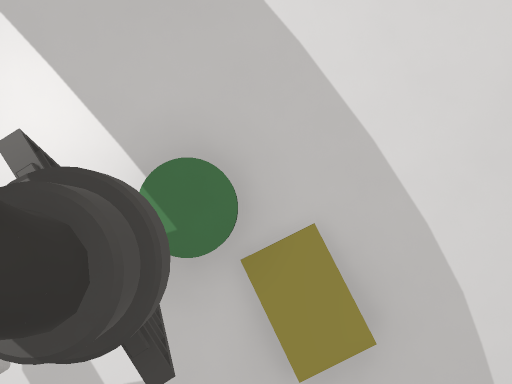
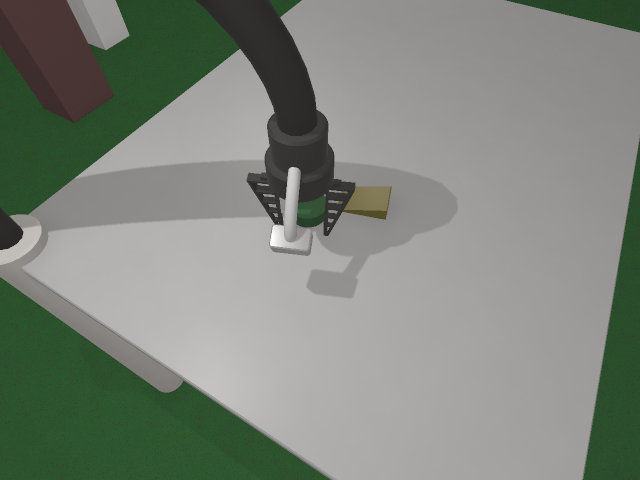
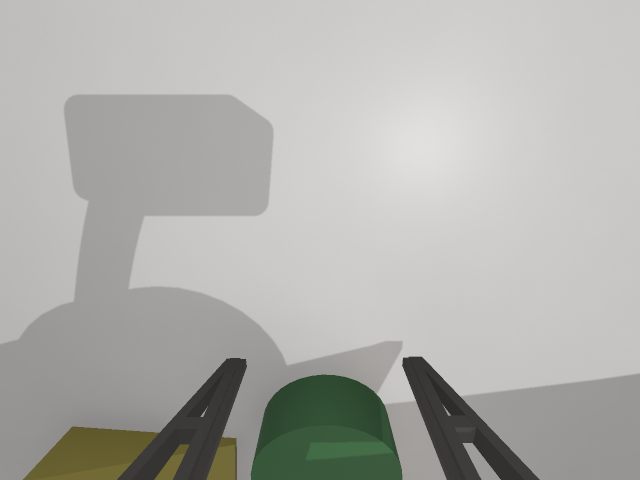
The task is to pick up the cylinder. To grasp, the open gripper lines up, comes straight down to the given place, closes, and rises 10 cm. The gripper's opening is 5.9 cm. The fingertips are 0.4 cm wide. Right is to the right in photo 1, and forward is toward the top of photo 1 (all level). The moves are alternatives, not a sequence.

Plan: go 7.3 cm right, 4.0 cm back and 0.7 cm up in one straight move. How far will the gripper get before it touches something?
About 3.1 cm

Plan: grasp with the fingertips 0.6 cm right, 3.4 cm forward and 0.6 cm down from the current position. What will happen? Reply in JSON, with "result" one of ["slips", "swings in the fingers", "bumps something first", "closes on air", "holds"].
{"result": "bumps something first"}

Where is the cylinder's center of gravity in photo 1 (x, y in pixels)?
(188, 207)
